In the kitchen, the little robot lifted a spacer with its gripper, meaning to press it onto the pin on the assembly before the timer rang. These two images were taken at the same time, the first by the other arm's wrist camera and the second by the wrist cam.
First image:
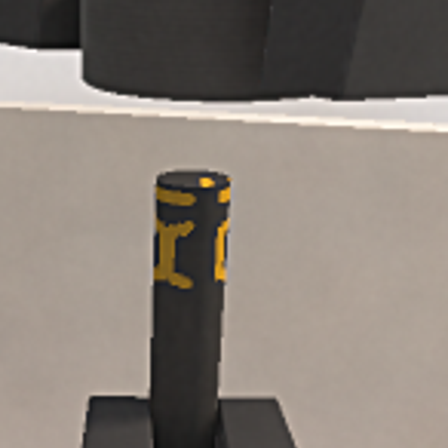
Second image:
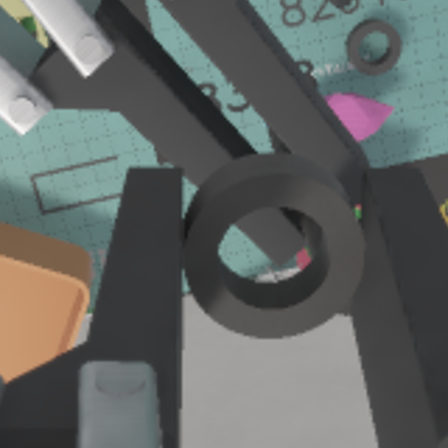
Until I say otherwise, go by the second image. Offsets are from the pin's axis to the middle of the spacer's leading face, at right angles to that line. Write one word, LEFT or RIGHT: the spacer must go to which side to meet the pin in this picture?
RIGHT
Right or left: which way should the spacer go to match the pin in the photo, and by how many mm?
Right, 9 mm
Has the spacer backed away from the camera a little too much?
No
